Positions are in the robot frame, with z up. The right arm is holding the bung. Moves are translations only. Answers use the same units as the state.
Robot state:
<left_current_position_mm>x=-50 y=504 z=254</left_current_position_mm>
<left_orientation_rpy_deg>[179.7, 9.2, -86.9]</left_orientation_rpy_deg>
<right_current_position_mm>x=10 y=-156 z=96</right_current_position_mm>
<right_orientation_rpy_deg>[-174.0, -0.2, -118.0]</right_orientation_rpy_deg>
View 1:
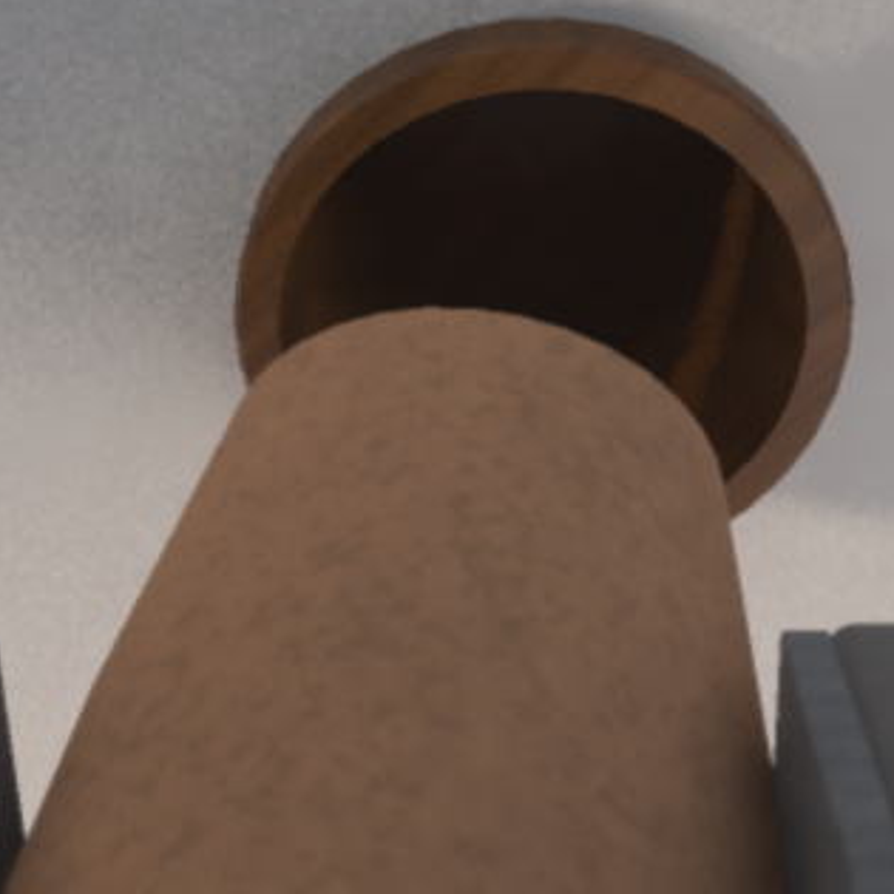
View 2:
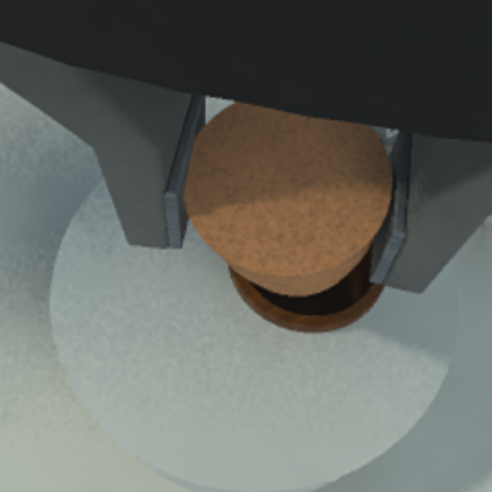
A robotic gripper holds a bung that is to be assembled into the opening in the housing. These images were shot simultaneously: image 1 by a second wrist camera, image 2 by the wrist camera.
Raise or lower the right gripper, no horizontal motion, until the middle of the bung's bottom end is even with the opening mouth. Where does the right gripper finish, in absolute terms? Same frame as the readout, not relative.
x=10 y=-156 z=84
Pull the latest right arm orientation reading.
[-174.0, -0.2, -118.0]
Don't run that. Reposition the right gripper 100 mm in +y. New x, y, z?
x=10 y=-56 z=96
